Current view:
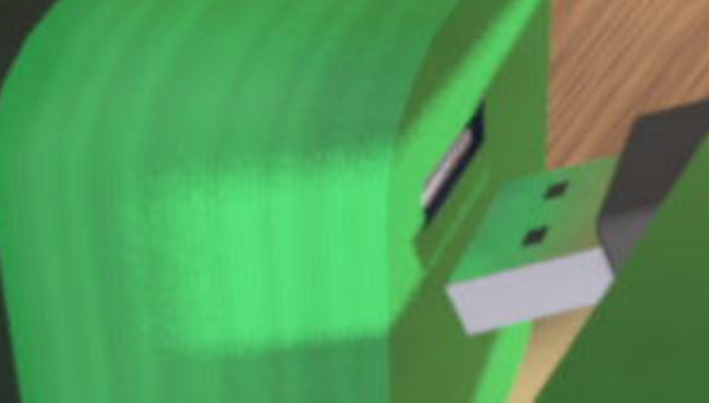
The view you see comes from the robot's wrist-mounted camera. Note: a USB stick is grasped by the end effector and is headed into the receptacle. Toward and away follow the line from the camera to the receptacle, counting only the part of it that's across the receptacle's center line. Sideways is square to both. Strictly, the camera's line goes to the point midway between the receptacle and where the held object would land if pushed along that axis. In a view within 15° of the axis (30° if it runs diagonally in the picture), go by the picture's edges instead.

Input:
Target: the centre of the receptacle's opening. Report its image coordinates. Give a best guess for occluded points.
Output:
(455, 161)
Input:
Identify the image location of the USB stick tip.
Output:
(485, 254)
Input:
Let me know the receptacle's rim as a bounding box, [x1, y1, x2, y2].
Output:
[422, 96, 485, 235]
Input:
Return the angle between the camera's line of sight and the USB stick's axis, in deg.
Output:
62
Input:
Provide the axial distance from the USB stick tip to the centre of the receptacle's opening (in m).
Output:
0.005
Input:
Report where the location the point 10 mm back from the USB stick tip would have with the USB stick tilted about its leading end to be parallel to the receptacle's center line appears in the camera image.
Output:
(615, 265)
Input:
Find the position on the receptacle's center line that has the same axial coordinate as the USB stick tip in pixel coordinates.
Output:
(521, 167)
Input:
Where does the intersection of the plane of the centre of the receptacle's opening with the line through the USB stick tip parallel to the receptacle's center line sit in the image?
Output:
(413, 247)
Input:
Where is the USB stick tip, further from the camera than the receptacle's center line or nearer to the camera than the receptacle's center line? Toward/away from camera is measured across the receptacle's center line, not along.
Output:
Nearer
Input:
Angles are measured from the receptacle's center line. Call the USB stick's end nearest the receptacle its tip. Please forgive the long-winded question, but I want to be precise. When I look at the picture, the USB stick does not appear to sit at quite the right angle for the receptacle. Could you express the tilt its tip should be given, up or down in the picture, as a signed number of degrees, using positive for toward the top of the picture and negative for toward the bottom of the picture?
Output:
+18°
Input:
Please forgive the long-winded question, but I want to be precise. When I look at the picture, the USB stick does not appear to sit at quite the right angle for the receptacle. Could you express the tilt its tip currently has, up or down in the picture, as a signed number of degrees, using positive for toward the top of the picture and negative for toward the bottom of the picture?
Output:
-18°
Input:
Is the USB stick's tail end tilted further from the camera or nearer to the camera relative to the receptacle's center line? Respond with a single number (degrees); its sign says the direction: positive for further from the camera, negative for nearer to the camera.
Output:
-13
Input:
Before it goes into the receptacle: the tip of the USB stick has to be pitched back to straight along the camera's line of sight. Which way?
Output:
Toward the lens
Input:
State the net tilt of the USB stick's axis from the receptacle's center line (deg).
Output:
22
